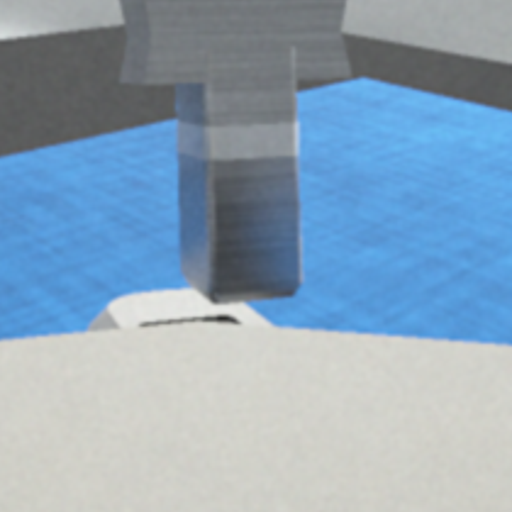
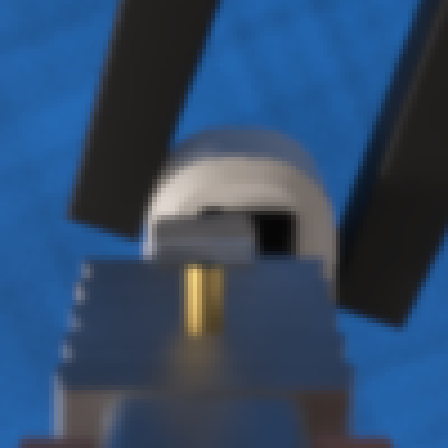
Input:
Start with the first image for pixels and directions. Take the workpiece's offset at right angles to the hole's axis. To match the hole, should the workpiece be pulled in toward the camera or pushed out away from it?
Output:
Pulled in
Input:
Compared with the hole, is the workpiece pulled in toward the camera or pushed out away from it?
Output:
Pushed out
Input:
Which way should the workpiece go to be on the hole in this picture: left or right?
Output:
left
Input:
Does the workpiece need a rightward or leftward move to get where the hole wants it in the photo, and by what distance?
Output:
Leftward, 3.9 mm
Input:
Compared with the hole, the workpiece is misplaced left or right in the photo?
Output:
Right
